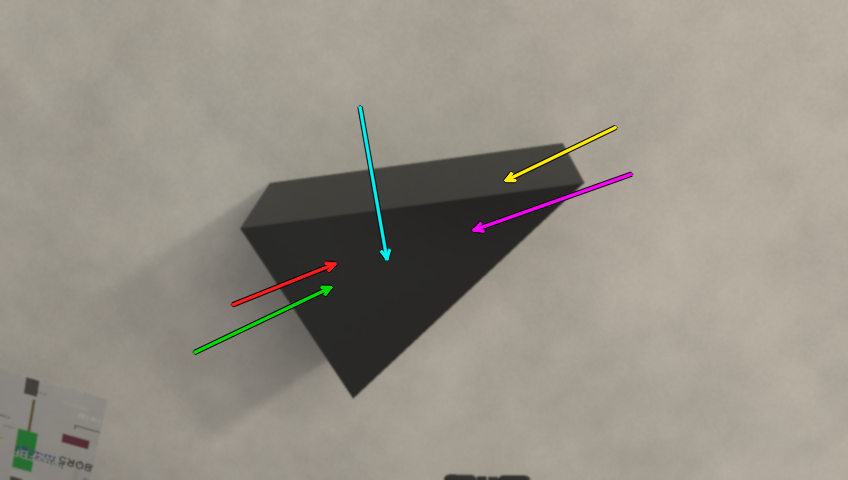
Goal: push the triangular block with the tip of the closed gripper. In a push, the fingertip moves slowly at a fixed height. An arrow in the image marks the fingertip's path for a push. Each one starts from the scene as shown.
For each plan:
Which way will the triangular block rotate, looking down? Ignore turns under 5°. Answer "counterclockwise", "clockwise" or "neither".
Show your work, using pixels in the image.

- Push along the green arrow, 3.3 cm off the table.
Center of mass: (393, 247)
Path: (195, 352) to (330, 287)
Looking along the push, its line passes 0.1 cm left of the center of mass.
That leaves almost no lever to turn it.
Answer: neither

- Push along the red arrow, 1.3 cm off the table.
Center of mass: (393, 247)
Path: (233, 304) to (334, 263)
Looking along the push, its line passes 0.1 cm right of the center of mass.
That leaves almost no lever to turn it.
Answer: neither
